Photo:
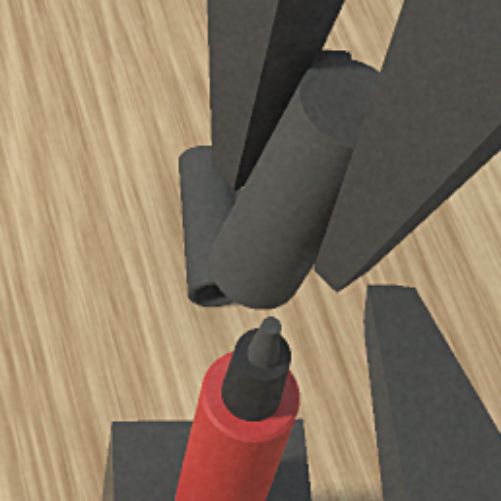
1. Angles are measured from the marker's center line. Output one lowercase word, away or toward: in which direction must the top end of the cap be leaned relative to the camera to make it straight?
toward
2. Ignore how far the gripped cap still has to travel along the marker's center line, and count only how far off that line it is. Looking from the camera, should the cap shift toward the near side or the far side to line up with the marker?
Near side
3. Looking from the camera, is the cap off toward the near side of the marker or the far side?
Far side
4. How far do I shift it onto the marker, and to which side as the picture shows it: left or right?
4.2 mm to the right
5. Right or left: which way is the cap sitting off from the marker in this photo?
left
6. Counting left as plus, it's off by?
4.2 mm
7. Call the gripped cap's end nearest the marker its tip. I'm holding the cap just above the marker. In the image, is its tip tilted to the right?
No
